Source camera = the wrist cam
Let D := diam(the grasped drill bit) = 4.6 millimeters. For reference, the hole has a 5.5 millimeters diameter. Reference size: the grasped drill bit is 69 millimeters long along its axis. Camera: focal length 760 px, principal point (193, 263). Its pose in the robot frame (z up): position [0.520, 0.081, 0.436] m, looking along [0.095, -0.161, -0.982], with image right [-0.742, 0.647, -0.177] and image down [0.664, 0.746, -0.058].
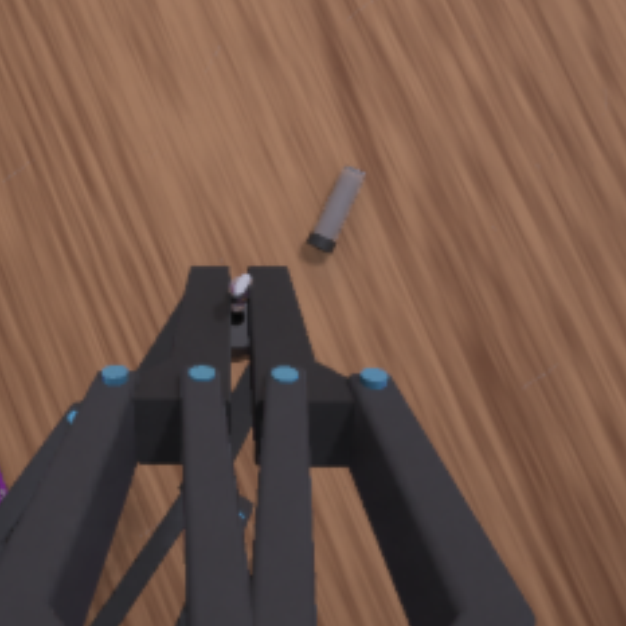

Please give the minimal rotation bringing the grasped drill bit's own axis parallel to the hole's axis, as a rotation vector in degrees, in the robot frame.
[7, -6, 1]

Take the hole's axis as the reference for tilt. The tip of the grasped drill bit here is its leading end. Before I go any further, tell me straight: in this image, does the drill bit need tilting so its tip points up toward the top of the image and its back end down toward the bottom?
No

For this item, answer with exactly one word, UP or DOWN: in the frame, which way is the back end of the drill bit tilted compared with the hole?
DOWN

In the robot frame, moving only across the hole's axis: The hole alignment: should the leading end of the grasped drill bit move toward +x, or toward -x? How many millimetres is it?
-x, 0.2 mm
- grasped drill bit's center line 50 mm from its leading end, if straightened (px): (240, 255)
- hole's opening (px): (235, 316)

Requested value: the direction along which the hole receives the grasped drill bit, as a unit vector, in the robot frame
[0.23, 0.06, -0.97]

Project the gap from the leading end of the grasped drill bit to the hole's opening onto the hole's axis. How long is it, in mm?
Hard to tell from nearly end-on: roughly 4 to 29 mm. A look from the side would settle it.
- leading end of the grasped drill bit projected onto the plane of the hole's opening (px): (235, 317)
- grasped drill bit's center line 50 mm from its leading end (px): (240, 291)
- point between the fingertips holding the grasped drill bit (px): (238, 291)
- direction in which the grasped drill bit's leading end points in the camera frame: [0.04, 0.11, 0.99]
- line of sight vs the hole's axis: 11°
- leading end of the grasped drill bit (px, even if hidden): (236, 303)
